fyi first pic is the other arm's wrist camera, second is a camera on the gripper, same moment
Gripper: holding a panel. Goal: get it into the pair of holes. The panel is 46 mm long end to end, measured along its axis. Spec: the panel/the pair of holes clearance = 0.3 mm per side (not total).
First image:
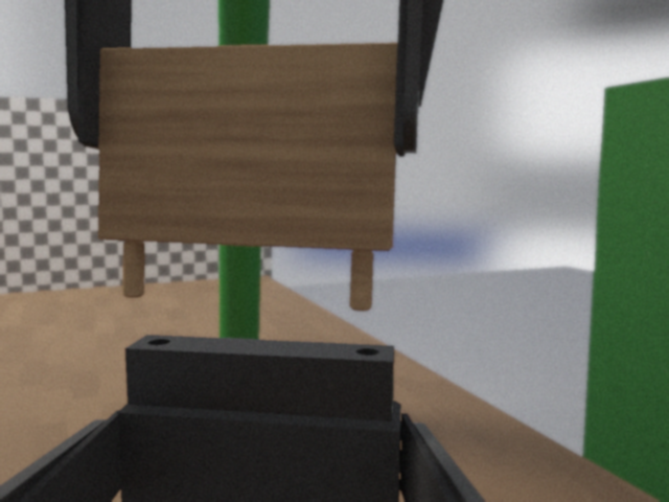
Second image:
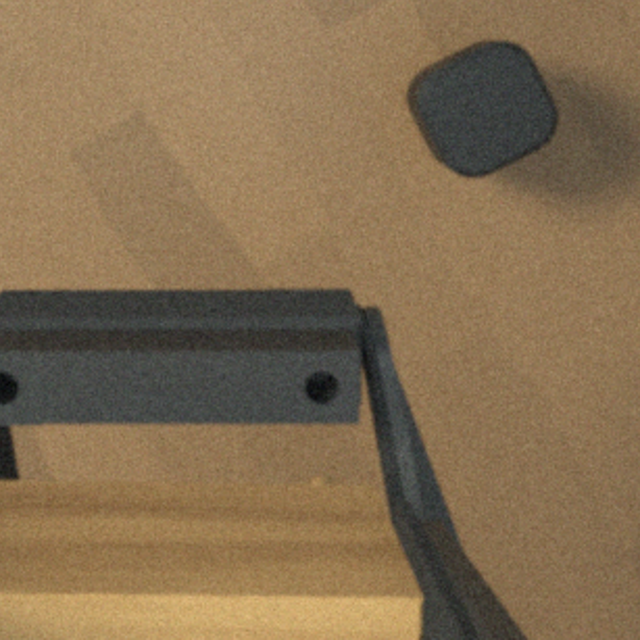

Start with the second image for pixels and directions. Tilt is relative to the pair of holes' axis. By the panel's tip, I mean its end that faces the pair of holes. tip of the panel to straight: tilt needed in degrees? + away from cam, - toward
-5.2°

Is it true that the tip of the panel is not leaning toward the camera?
Yes

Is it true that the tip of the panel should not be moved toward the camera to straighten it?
No

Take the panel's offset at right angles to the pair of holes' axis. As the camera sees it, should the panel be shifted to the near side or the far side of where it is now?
the near side

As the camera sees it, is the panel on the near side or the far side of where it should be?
the far side
